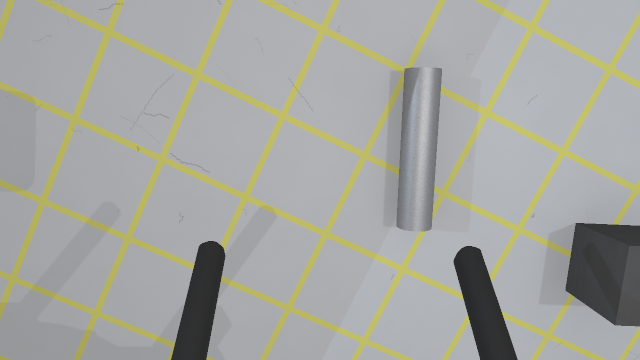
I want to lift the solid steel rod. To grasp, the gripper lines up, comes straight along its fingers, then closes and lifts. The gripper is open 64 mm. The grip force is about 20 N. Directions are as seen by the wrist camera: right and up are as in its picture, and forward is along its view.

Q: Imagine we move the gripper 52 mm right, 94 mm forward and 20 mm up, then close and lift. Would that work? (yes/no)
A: no

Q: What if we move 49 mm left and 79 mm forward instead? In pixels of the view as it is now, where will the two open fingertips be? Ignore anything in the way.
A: [157, 221] and [295, 223]

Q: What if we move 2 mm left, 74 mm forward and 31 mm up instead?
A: [257, 154] and [398, 158]
